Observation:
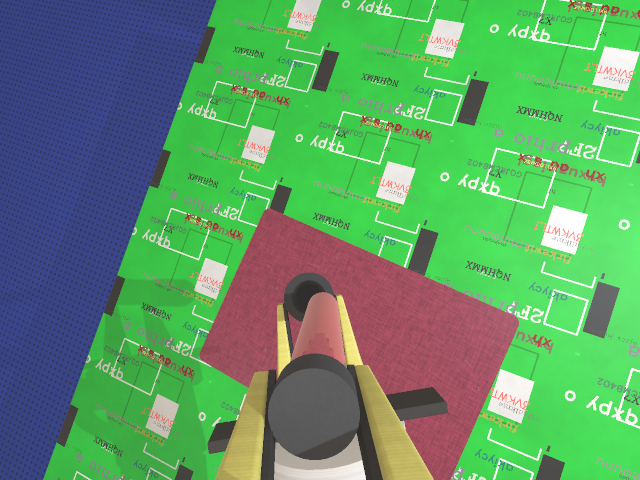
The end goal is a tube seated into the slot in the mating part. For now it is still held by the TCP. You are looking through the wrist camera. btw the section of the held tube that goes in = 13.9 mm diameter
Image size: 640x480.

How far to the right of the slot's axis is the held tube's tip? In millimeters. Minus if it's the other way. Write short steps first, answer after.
Tip at (322, 306), slot at (309, 297)
Gap along the axis ≈ 11.7 mm
Pushed straight in, it lands at (322, 306)
Its miss has a component of 13.2 px right
Scale that way ≈ 2.03 px/mm
Offset = 13.2 / 2.03 = 6.5 mm
So: 6.5
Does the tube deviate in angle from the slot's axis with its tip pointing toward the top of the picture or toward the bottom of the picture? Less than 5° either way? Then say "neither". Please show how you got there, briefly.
Tip at (322, 306)
50 mm back along its center line: (320, 335)
If it were straight, that would be at (327, 311)
The difference has a component of 24.0 px toward the bottom of the picture
At about 3.13 px/mm, that's 24.0 / 3.13 = 7.7 mm
Its rear end leans asin(7.7 / 50) = 9° that way, so its tip points toward the top of the picture
So: Up
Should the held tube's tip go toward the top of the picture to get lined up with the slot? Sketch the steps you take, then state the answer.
Tip at (322, 306), slot at (309, 297)
Gap along the axis ≈ 11.7 mm
Pushed straight in, it lands at (322, 306)
Its miss has a component of 8.8 px toward the bottom of the picture
Scale that way ≈ 2.06 px/mm
Offset = 8.8 / 2.06 = 4.3 mm
So: Yes
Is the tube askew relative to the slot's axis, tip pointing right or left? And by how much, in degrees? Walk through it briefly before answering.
Tip at (322, 306)
50 mm back along its center line: (320, 335)
If it were straight, that would be at (327, 311)
The difference has a component of 7.2 px left
At about 3.06 px/mm, that's 7.2 / 3.06 = 2.4 mm
Its rear end leans asin(2.4 / 50) = 3° that way, so its tip points right
So: Right, 3°
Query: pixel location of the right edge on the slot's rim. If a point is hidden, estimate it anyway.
(325, 297)
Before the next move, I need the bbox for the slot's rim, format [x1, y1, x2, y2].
[292, 281, 325, 313]
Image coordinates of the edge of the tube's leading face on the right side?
(336, 307)
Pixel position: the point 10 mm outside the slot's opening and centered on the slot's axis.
(308, 297)
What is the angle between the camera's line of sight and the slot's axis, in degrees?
1°
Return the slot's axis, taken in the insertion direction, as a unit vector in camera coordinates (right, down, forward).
[-0.01, 0.15, 0.99]
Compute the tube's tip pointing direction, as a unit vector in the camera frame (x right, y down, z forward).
[0.04, -0.01, 1.00]
